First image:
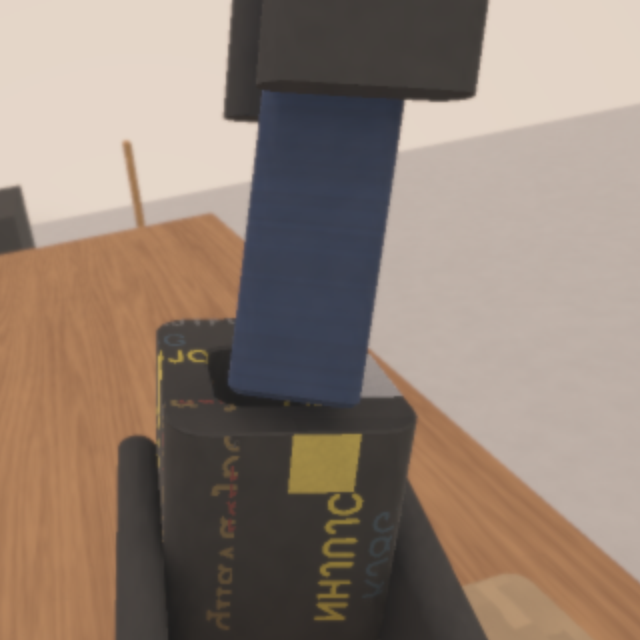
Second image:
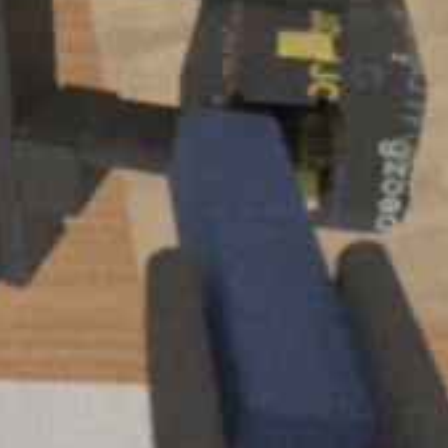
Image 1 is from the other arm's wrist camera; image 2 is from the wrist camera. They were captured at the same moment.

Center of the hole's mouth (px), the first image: (276, 372)
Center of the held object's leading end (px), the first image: (290, 388)
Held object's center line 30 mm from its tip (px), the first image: (324, 138)
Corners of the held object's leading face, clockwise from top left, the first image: (238, 371), (341, 384), (354, 409), (232, 393)
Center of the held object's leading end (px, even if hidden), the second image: (220, 148)
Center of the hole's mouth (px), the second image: (278, 147)
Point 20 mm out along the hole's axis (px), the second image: (274, 220)
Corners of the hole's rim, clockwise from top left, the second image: (222, 91), (344, 99), (332, 200), (218, 190)
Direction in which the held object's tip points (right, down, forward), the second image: [-0.06, -0.57, 0.82]
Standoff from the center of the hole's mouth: 2 mm
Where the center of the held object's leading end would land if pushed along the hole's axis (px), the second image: (221, 141)
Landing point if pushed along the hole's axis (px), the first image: (289, 403)
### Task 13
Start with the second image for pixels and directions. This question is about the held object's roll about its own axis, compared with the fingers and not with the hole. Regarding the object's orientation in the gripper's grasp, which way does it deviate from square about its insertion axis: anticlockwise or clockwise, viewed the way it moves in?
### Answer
Clockwise
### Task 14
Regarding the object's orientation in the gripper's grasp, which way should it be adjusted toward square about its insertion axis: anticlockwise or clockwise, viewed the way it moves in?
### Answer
Anticlockwise
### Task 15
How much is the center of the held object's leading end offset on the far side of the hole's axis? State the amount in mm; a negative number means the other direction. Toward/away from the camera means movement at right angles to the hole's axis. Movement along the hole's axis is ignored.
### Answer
0
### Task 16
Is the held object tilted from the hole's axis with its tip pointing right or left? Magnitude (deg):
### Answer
Left, 14°
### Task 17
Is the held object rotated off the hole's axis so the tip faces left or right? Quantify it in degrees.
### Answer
Left, 14°
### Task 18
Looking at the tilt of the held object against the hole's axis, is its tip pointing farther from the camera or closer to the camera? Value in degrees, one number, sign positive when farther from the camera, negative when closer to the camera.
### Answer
-6
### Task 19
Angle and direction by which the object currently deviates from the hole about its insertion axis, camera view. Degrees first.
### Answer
12° clockwise
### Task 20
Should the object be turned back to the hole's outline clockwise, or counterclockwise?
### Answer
counterclockwise
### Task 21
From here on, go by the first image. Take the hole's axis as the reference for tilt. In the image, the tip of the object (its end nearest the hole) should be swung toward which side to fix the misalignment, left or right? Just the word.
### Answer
right
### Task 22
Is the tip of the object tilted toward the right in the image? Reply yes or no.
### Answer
no
